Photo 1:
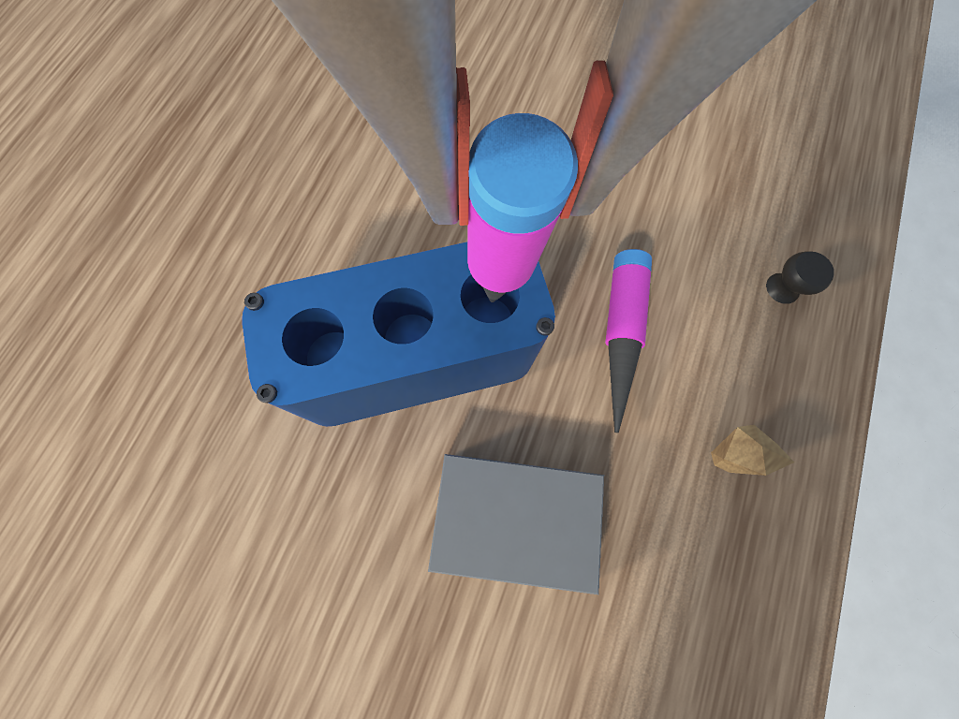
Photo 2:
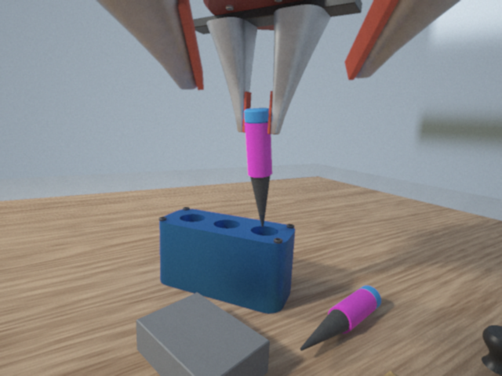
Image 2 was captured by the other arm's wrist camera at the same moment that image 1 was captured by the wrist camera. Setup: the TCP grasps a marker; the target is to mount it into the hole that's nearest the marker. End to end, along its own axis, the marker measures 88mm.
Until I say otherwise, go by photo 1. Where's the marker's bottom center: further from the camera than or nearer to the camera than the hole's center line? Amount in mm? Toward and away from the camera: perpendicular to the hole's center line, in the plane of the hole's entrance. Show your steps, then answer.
Photo 1: bottom at (492, 300), hole at (490, 295)
Photo 2: bottom at (262, 226), hole at (264, 230)
Let g be the gap along the axis, d the offset away from photo 1's camera, and s the offset to the right in photo 1
s ≈ 1.1 mm
In photo 1 it looks -1.5 mm out along the axis: 0.41 g + 0.91 d - 0.01 s = -1.5
In photo 2 it looks 3.3 mm out along the axis: 0.94 g + 0.26 d - 0.22 s = 3.3
Solving: g = 4.8 mm, d = -3.8 mm
So: 3.8 mm nearer

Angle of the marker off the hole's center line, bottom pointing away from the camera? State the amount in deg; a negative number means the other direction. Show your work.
If it were straight, the marker would be seen about 24° from end-on
It's seen about 15° from end-on
Its top leans 24 - 15 = 9° nearer to the camera, so its bottom points further from the camera
So: 9
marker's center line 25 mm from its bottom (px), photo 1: (497, 278)
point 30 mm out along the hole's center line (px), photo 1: (495, 254)
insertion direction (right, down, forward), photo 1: [-0.02, 0.27, 0.96]
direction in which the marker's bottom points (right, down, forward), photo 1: [-0.01, 0.11, 0.99]
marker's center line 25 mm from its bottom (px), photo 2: (261, 195)
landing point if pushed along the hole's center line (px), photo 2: (262, 232)
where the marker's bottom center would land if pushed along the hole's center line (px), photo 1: (491, 305)
